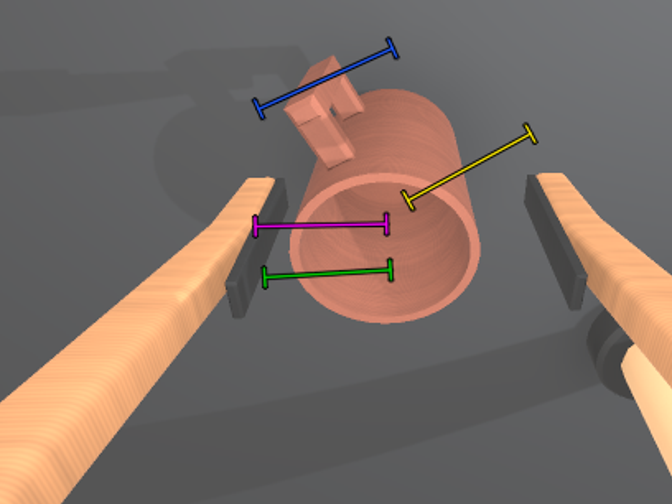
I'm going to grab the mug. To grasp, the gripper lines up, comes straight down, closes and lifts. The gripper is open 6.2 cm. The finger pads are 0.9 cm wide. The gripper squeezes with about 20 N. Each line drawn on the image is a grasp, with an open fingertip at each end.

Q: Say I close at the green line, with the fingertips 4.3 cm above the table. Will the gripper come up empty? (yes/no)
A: yes
